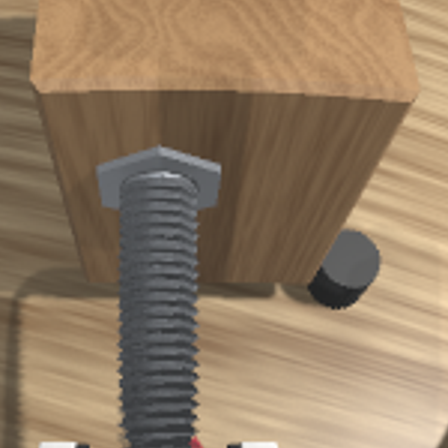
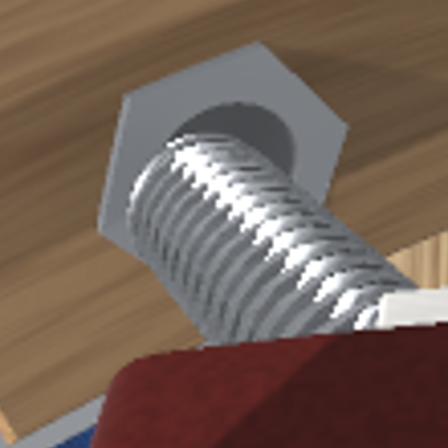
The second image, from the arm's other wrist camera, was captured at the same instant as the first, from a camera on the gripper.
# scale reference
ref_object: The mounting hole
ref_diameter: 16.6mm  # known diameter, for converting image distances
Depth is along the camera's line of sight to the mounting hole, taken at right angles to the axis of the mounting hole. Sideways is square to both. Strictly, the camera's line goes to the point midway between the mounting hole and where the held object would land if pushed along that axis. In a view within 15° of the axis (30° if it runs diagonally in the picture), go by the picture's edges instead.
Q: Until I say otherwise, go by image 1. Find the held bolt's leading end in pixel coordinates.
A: (158, 187)

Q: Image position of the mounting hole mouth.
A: (159, 189)

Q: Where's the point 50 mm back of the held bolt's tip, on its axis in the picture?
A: (158, 435)

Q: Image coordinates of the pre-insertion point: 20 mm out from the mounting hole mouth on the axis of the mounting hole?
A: (159, 278)

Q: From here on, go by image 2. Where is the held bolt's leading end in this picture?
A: (195, 201)

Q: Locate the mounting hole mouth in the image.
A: (227, 176)

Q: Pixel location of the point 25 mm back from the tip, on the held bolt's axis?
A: (307, 316)

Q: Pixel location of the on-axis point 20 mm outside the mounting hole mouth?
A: (301, 264)

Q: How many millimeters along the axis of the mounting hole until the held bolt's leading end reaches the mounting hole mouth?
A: 1.7 mm

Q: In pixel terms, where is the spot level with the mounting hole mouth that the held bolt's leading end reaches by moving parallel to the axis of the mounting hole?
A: (190, 194)

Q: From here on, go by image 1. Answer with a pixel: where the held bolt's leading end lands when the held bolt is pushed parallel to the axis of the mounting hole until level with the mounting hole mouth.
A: (158, 180)

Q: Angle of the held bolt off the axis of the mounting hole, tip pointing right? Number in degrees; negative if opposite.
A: 0

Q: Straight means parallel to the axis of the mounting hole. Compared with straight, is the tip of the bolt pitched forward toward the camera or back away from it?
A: The tip is pitched forward toward the camera.

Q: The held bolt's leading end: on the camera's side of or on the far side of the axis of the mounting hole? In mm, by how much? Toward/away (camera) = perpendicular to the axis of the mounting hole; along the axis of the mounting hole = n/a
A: Camera's side, 4.2 mm

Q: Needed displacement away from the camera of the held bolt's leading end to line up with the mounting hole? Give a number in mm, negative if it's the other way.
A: 4.2
